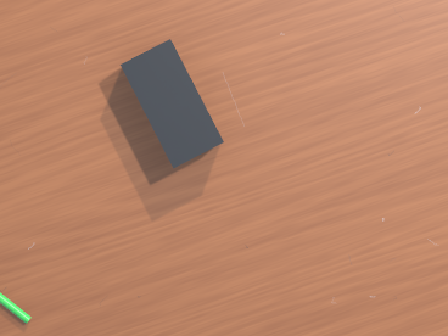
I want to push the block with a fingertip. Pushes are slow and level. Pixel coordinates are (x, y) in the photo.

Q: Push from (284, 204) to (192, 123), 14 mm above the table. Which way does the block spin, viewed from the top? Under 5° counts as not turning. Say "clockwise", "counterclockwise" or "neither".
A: neither
